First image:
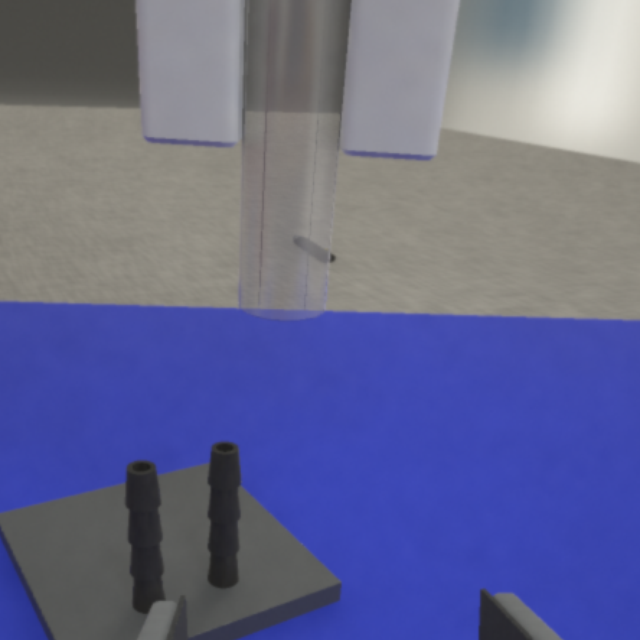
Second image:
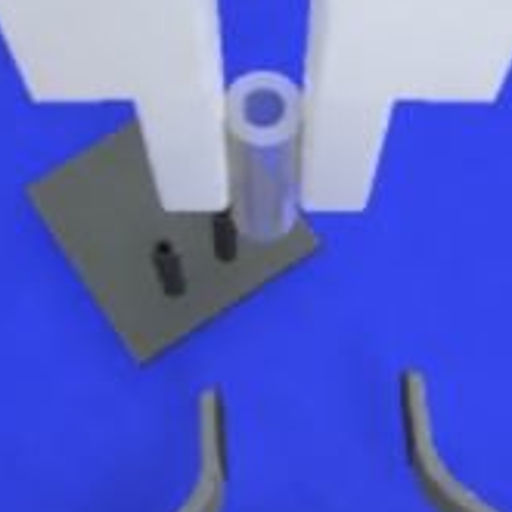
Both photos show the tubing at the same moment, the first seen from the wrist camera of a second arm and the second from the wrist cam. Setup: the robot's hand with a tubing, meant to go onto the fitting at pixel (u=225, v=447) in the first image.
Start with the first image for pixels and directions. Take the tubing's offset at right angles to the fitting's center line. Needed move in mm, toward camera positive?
-10.0 mm
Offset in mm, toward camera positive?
10.0 mm
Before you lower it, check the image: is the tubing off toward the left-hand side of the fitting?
No
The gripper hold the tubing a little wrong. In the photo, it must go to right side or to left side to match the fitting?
Left side
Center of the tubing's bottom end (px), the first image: [281, 308]
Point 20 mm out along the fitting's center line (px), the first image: [226, 328]
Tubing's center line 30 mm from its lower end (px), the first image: [296, 39]
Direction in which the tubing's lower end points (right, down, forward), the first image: [-0.05, 0.85, 0.52]
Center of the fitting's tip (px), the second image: [222, 211]
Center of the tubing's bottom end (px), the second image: [263, 211]
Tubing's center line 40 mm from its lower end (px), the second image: [263, 120]
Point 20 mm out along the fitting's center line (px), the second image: [219, 175]
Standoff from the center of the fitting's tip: 26.5 mm
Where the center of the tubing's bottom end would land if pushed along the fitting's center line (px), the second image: [263, 255]
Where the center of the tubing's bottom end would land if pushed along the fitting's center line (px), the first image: [272, 480]
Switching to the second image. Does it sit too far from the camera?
No.
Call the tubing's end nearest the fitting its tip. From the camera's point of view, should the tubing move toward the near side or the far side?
Toward the far side.
